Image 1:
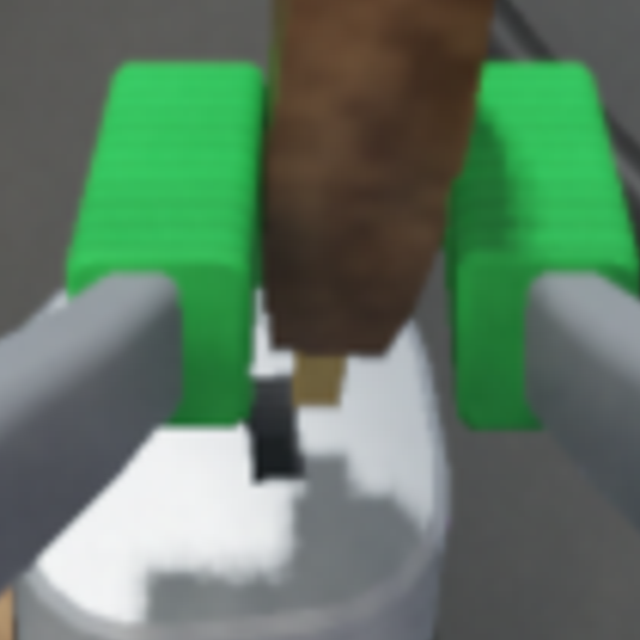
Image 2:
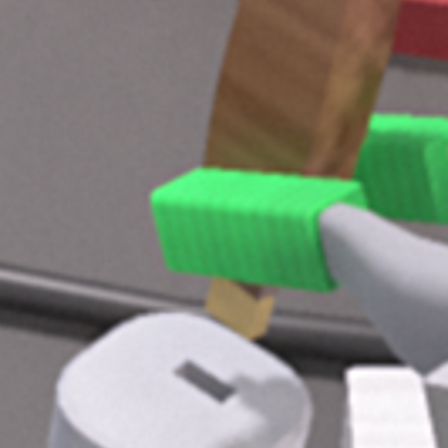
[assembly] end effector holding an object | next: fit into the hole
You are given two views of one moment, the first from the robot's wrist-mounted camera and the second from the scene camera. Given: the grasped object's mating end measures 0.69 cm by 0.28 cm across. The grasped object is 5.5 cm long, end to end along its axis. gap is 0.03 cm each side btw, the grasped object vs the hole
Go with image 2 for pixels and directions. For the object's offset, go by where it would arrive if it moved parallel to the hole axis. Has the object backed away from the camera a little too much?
Yes
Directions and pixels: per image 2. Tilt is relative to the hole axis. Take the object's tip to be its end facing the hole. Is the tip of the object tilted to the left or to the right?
The tip is tilted to the left.
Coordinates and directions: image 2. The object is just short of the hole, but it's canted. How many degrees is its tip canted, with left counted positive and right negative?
+2°
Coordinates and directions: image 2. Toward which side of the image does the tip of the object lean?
Left
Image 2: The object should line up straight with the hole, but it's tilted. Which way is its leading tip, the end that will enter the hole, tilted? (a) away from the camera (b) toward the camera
b
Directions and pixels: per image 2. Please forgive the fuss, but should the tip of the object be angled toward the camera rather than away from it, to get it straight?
No
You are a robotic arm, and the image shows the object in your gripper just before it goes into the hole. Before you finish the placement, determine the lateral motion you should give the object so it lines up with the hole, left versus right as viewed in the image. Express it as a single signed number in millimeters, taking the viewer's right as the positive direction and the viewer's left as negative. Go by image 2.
-1.8 mm
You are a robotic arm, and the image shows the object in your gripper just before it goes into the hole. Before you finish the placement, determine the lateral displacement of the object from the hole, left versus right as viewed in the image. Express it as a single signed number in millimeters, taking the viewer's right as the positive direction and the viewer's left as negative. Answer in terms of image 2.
+1.8 mm
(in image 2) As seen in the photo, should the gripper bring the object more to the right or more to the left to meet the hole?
It should bring it more to the left.
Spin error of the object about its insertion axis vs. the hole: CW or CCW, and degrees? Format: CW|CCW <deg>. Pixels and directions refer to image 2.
CW 8
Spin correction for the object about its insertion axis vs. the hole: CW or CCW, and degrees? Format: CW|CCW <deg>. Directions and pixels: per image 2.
CCW 8
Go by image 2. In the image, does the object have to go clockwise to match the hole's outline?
No.
